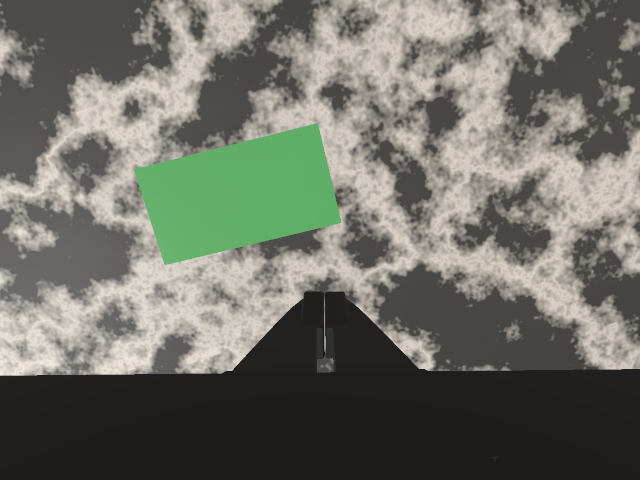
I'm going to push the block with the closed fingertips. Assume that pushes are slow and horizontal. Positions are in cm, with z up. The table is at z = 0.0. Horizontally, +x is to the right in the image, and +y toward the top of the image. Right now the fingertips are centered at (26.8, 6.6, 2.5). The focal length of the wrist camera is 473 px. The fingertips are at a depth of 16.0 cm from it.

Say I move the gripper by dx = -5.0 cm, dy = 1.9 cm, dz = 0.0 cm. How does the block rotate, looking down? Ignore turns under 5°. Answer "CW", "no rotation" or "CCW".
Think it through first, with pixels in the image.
The push goes from (324, 304) to (172, 249).
In the image, it goes mostly left.
The center of mass is at (246, 191). Projected to the push's height, it's at (241, 194).
The push's line passes below the center of mass.
Pushing left, below the center of mass, turns it clockwise.
Answer: CW

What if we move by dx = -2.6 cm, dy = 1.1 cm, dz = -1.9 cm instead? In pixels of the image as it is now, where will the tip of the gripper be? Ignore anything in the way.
(255, 258)

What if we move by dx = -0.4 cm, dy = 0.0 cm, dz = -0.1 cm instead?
(312, 304)

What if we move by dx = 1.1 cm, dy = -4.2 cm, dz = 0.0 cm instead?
(355, 417)
